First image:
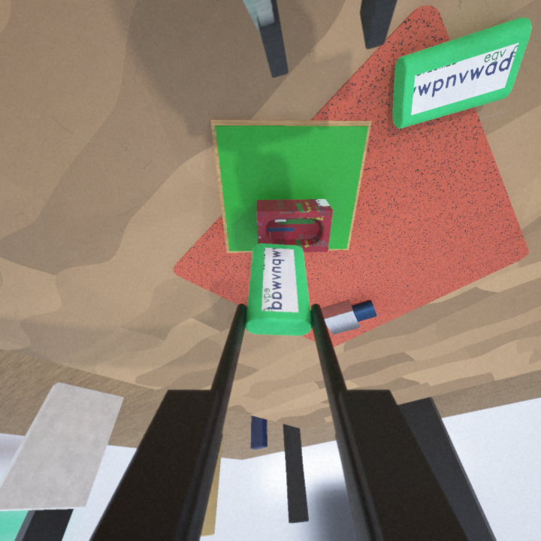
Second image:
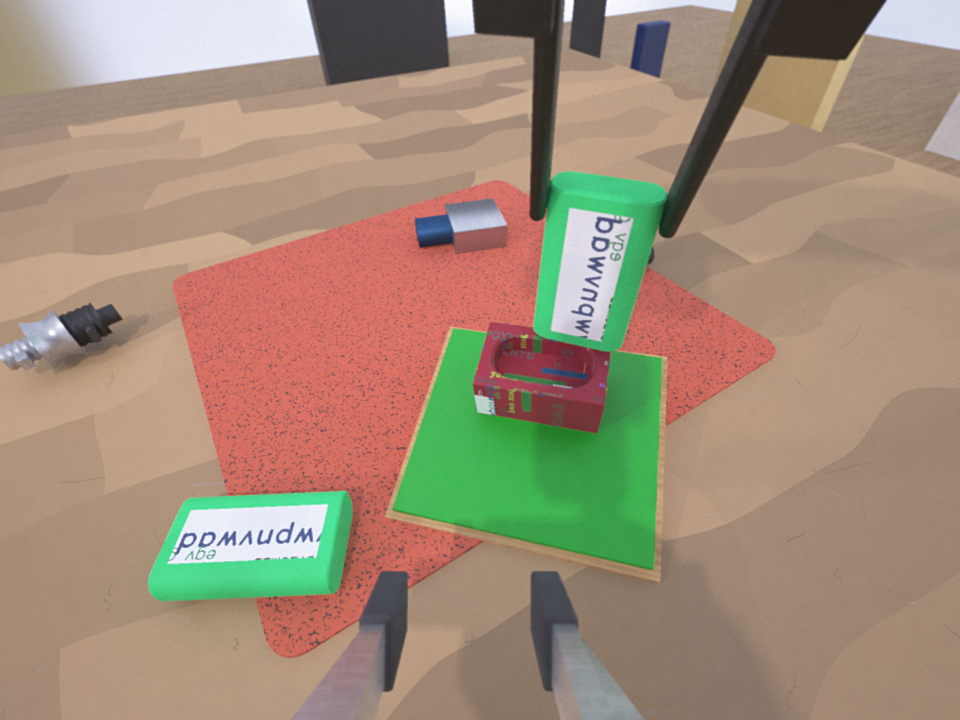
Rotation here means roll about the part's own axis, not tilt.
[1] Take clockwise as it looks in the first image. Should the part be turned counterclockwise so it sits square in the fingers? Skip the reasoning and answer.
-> Yes
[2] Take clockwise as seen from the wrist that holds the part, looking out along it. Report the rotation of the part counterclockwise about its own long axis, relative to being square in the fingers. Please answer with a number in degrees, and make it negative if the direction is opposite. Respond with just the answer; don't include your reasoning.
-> -5
